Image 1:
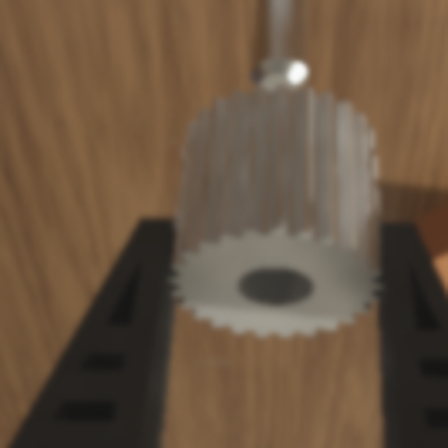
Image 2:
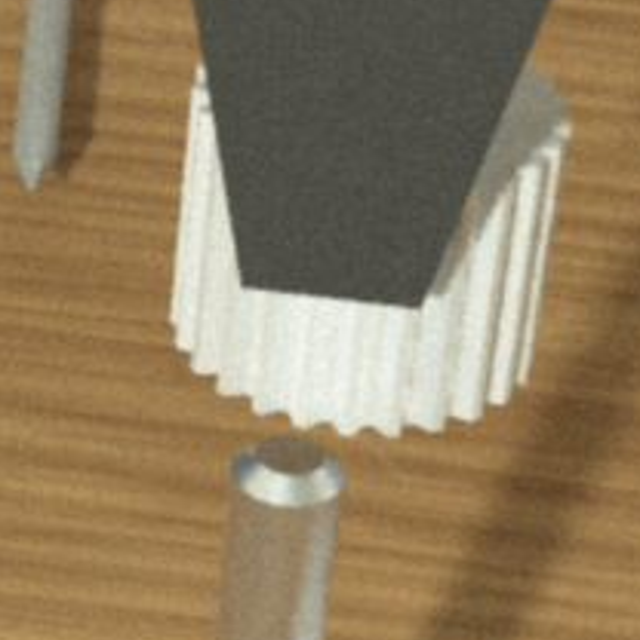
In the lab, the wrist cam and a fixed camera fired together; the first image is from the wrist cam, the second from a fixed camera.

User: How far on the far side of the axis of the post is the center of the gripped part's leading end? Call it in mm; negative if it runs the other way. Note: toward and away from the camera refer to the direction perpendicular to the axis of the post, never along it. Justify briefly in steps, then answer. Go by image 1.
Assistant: Image 1: leading end at [280, 142], post at [278, 85]
Image 2: leading end at [352, 332], post at [290, 455]
Let g be the gap along the axis, d the offset away from image 1's camera, and s the offset to the right in image 1
s ≈ 0.5 mm
In image 1 it looks 6.8 mm out along the axis: 0.8 g + 0.59 d = 6.8
In image 2 it looks 3.1 mm across the axis (right is positive): -1.0 d - 0.04 s = 3.1
Solving: g = 10.8 mm, d = -3.1 mm
Answer: -3.1
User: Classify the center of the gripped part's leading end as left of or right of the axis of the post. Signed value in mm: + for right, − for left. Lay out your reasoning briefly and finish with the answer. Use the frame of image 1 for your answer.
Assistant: Leading end at [280, 142], post at [278, 85]
Gap along the axis ≈ 10.7 mm
Pushed straight on, it lands at [282, 70]
Its miss has a component of 4.1 px right
Scale that way ≈ 7.47 px/mm
Offset = 4.1 / 7.47 = 0.5 mm
Answer: 0.5
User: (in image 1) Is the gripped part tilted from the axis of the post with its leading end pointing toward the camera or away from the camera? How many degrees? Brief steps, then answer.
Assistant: If it were straight, the gripped part would be seen about 57° from end-on
It's seen about 57° from end-on
Its back end leans 57 - 57 = 0°
Answer: 0°
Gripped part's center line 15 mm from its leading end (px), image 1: [276, 263]
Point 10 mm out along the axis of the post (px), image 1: [275, 151]
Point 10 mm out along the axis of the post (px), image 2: [304, 330]
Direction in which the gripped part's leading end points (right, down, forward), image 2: [-0.04, 0.83, 0.56]
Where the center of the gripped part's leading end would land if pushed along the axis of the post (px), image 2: [335, 466]
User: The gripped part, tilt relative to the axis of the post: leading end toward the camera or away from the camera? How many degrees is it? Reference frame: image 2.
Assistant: 0°
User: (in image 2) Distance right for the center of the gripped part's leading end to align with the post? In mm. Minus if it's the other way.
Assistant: -3.1
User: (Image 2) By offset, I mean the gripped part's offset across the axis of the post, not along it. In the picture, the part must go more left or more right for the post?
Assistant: More left
